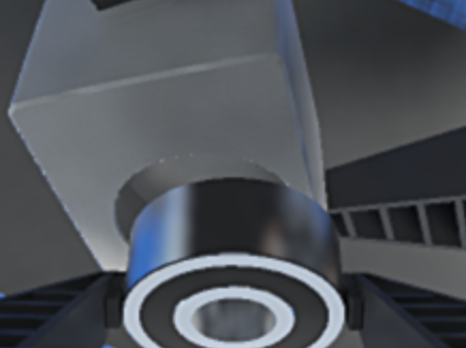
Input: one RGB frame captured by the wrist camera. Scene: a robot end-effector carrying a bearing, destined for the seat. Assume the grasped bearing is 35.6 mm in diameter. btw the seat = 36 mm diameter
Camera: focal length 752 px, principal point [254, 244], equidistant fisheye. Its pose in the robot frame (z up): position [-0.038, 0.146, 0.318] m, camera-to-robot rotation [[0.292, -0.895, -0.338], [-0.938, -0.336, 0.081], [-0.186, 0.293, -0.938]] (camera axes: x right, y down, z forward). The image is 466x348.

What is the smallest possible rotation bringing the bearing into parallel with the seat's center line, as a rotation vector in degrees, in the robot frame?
[0, 0, 0]

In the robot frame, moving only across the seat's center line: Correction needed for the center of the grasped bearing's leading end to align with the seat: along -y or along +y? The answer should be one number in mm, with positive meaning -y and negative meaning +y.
-3.7

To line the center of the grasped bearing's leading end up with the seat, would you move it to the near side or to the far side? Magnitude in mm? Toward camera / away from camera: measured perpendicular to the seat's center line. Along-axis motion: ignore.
12.5 mm to the far side

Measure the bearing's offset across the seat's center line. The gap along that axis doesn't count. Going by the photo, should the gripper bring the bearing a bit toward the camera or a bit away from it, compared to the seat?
A bit away from the camera, 12.5 mm.

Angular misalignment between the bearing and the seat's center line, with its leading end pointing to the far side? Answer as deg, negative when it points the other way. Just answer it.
0

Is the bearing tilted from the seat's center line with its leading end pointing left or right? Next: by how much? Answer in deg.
0°

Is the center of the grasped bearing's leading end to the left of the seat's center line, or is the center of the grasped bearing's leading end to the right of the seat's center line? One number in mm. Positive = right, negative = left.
5.2

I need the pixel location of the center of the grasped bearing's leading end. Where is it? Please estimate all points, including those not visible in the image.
[234, 248]

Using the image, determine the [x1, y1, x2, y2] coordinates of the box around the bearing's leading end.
[130, 177, 339, 305]

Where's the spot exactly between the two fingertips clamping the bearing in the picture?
[234, 286]

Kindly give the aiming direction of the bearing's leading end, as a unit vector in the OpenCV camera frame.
[-0.01, -0.79, 0.61]

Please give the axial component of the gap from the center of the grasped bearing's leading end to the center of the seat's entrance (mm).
16.6

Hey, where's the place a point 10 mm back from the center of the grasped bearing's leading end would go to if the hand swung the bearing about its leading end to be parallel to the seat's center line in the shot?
[234, 297]

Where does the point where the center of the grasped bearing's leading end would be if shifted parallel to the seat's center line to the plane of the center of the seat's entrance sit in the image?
[235, 177]

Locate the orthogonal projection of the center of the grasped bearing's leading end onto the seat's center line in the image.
[204, 289]
